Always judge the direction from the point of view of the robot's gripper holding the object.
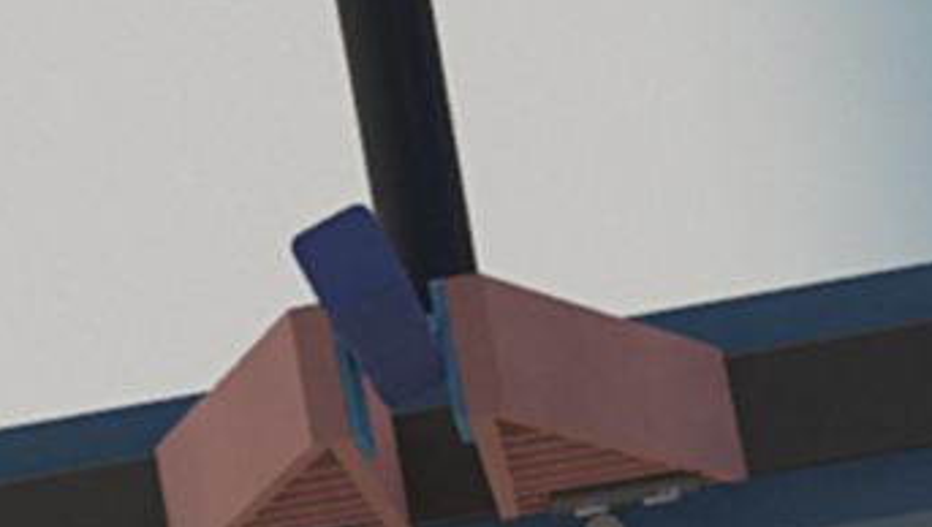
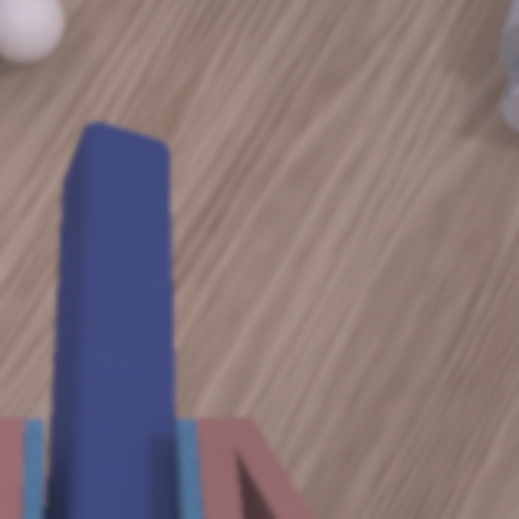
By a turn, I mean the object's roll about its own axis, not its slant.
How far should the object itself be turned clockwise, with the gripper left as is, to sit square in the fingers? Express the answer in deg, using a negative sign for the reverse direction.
-18
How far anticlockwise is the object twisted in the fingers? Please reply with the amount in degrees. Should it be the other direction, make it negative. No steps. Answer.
-18
